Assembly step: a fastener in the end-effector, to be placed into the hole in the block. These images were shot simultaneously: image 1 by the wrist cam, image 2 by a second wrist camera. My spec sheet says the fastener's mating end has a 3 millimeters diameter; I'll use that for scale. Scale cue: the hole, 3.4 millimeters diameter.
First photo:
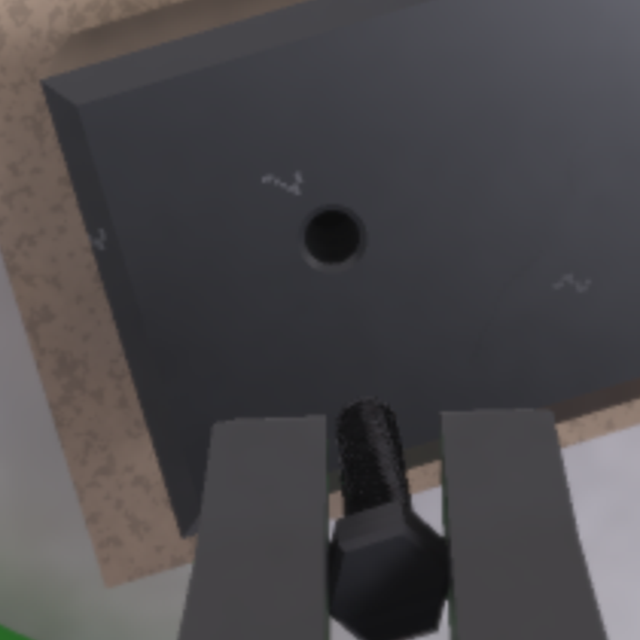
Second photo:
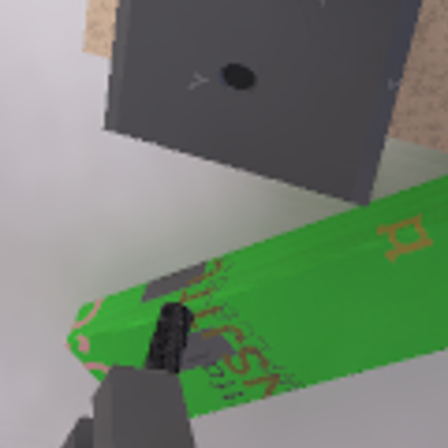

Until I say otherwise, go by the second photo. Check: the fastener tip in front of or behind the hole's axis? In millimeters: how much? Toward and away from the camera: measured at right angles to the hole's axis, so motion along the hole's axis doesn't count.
0 mm

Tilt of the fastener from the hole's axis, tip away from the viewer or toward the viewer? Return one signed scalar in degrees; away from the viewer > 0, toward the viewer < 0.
0
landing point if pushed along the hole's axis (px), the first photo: x=343, y=270
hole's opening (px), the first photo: x=332, y=238
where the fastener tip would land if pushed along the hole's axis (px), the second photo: x=257, y=84
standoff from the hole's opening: 33 mm
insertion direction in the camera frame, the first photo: [-0.08, -0.08, 0.99]
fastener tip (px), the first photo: x=366, y=425
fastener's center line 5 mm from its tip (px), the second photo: x=164, y=357
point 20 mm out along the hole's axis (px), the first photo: x=343, y=318
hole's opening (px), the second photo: x=237, y=79
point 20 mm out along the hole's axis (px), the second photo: x=190, y=208
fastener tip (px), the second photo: x=177, y=312
